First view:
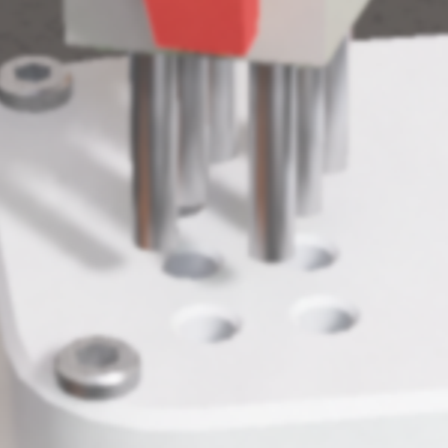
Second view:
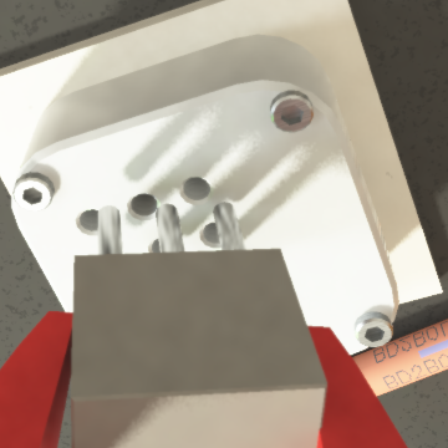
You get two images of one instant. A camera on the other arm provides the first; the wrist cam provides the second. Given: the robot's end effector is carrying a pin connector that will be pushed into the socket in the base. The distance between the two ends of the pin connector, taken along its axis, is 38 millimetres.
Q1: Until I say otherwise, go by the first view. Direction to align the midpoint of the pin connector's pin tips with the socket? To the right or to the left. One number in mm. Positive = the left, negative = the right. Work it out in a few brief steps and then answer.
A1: Tip at [242, 203], socket at [247, 256]
Gap along the axis ≈ 3.0 mm
Pushed straight in, it lands at [242, 241]
Its miss has a component of 5.3 px to the left
Scale that way ≈ 14.56 px/mm
Offset = 5.3 / 14.56 = 0.4 mm
Answer: -0.4
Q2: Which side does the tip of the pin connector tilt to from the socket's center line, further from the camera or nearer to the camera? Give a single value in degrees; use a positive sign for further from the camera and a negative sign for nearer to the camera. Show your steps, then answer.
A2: Tip at [242, 203]
10 mm back along its center line: [242, 63]
If it were straight, that would be at [244, 72]
The difference has a component of 10.4 px further from the camera
At about 7.31 px/mm, that's 10.4 / 7.31 = 1.4 mm
Its rear end leans asin(1.4 / 10) = 8° that way, so its tip points nearer to the camera
Answer: -8
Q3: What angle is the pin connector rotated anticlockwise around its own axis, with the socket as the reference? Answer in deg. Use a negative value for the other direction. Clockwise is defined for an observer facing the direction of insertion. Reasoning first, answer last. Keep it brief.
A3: Across its tip, its midline runs from [170, 196] to [315, 210]
Matched to the socket, that would run from [169, 207] to [316, 198]
So it's rolled about 23° clockwise
Answer: -23
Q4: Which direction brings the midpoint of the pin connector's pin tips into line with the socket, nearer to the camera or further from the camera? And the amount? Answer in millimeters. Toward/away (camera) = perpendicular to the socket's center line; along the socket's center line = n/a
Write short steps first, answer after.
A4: The first view: tip at [242, 203], socket at [247, 256]
The second view: tip at [166, 237], socket at [154, 228]
Let g be the gap along the axis, d the offset away from the first view's camera, and s the offset to the right in the first view
s ≈ -0.4 mm
In the first view it looks 3.6 mm out along the axis: 0.85 g + 0.52 d = 3.6
In the second view it looks 1.8 mm across the axis (right is positive): 0.95 d + 0.3 s = 1.8
Solving: g = 3.0 mm, d = 2.0 mm
Answer: Nearer, 2.0 mm
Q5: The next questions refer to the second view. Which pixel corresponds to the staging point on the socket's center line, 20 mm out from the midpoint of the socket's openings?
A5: [143, 328]
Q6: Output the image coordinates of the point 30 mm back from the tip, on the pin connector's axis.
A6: [189, 399]
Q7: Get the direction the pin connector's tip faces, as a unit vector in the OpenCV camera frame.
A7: [-0.11, -0.38, 0.92]
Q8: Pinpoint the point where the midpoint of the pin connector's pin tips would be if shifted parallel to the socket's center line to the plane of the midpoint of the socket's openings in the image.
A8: [167, 224]
